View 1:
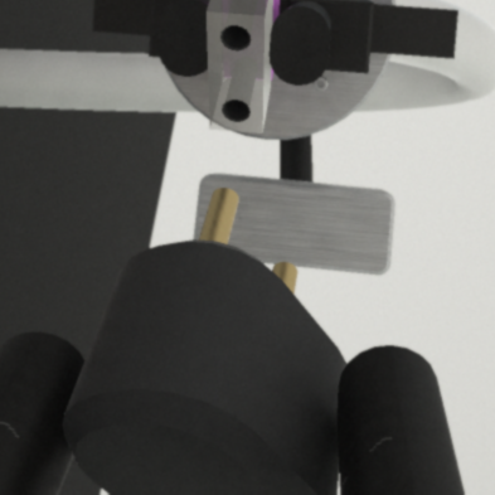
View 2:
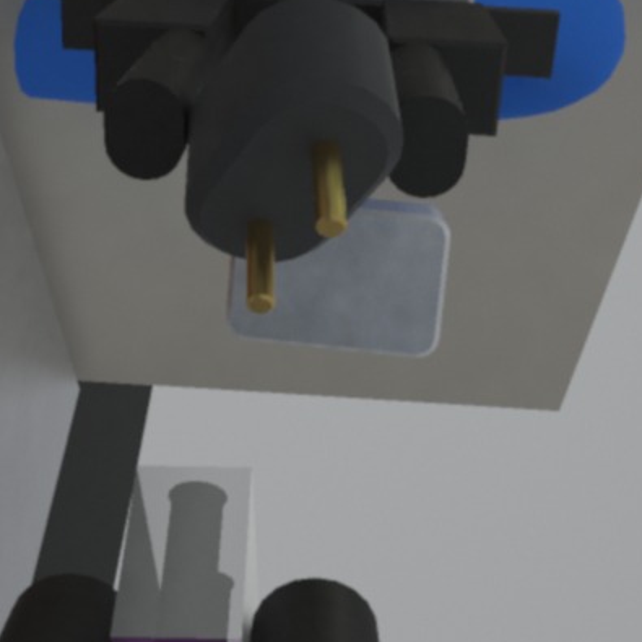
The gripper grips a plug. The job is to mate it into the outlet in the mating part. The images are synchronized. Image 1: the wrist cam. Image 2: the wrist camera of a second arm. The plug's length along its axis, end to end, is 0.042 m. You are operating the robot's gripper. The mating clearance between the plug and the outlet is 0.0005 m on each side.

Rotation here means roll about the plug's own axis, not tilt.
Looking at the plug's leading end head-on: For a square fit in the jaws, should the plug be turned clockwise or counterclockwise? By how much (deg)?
31 deg counterclockwise
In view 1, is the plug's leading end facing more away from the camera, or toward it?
Away
